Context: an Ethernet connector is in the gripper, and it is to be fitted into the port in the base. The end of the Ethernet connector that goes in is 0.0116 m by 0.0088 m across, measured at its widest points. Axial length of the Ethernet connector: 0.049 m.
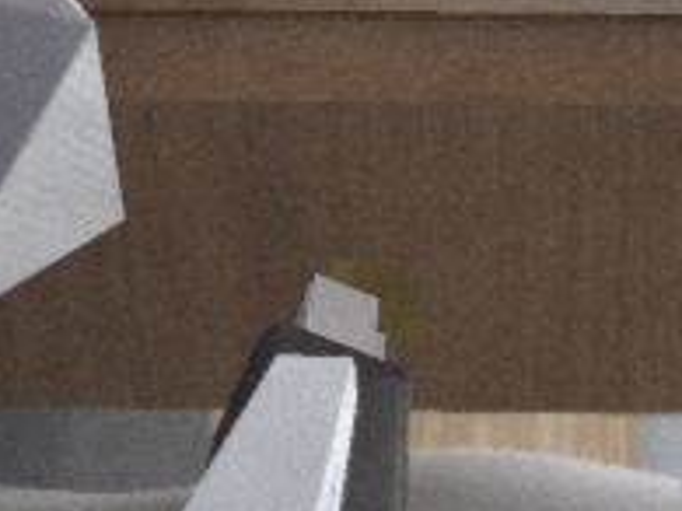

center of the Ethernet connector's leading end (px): (323, 334)
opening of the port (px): (366, 309)
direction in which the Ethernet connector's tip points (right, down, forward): [-0.05, -0.38, 0.92]
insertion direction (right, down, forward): [0.01, -0.43, 0.90]
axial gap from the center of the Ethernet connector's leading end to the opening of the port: 10.4 mm
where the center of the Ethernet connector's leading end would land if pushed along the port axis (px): (336, 282)
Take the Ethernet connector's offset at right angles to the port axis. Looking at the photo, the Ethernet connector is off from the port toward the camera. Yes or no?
Yes
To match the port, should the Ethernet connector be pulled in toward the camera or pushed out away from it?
Pushed out
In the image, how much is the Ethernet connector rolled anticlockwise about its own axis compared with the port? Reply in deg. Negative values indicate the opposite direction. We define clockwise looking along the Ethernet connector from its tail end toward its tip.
-25
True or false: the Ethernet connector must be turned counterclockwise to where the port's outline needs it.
True
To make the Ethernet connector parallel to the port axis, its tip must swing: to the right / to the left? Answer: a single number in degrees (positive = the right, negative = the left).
3
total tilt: 5°
